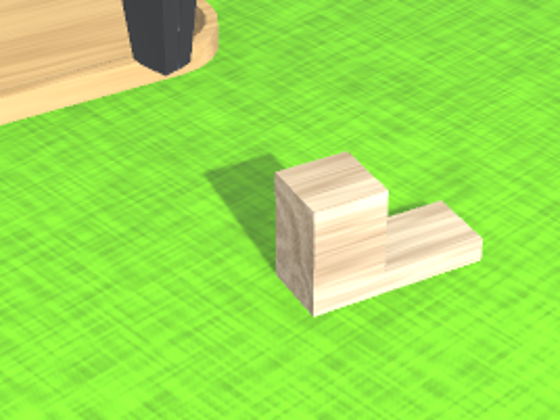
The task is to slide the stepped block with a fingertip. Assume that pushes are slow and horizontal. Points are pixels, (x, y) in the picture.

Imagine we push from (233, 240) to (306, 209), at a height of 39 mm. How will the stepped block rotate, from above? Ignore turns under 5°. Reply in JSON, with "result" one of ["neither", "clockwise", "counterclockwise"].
{"result": "neither"}
